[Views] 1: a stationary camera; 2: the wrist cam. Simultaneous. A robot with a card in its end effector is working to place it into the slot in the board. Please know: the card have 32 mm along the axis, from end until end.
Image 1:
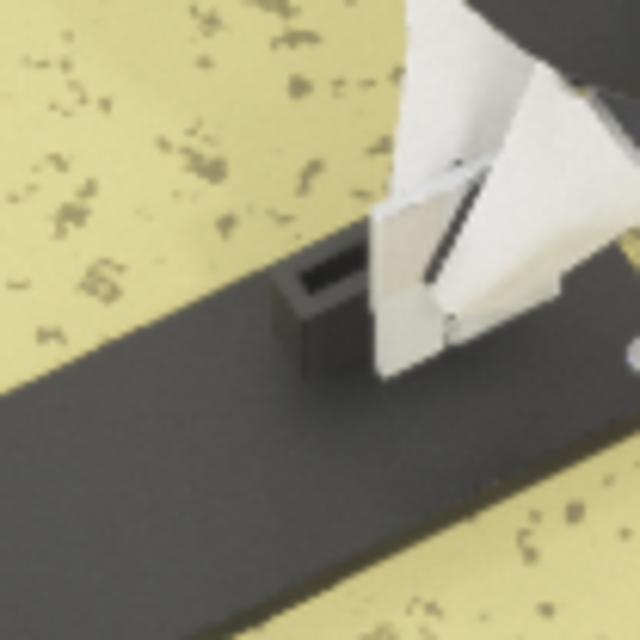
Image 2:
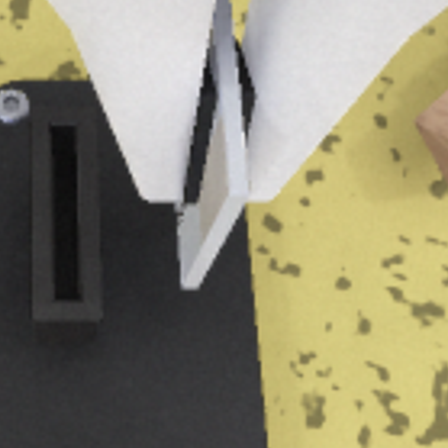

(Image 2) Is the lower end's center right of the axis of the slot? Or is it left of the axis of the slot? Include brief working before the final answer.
Lower end at (183,202), slot at (65,208)
Gap along the axis ≈ 0.4 mm
Pushed straight in, it lands at (183,203)
Its miss has a component of 111.3 px right
Scale that way ≈ 7.44 px/mm
Offset = 111.3 / 7.44 = 15.0 mm
Answer: right

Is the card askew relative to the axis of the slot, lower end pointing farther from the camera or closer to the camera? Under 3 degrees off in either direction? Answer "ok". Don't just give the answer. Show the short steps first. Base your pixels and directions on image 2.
If it were straight, the card would be seen about 23° from end-on
It's seen about 24° from end-on
Its back end leans 24 - 23 = 1° farther from the camera, so its lower end points closer to the camera
Answer: ok

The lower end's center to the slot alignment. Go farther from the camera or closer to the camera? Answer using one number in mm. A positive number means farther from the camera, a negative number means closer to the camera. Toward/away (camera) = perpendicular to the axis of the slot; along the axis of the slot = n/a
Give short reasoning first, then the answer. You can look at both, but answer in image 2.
Image 2: lower end at (183,202), slot at (65,208)
Image 1: lower end at (468,330), slot at (396,237)
Let g be the gap along the axis, d the offset away from image 2's camera, and s the offset to the right in image 2
s ≈ 15.0 mm
In image 2 it looks 2.7 mm out along the axis: 0.36 g + 0.92 d - 0.16 s = 2.7
In image 1 it looks -11.2 mm out along the axis: 0.56 g + 0.15 d - 0.81 s = -11.2
Solving: g = 0.2 mm, d = 5.5 mm
Answer: -5.5

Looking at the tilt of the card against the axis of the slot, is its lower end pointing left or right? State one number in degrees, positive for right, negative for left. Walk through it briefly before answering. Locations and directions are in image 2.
Lower end at (183,202)
30 mm back along its center line: (225,94)
If it were straight, that would be at (231,98)
The difference has a component of 6.7 px left
At about 9.75 px/mm, that's 6.7 / 9.75 = 0.7 mm
Its back end leans asin(0.7 / 30) = 1° that way, so its lower end points right
Answer: 1
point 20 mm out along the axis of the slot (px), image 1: (392,141)
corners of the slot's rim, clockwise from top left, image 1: (297,272), (480,183), (494,203), (310,293)
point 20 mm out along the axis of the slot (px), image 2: (73,146)
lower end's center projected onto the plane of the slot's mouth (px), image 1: (468,331)

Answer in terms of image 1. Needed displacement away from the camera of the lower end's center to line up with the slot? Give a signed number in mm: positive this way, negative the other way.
13.6
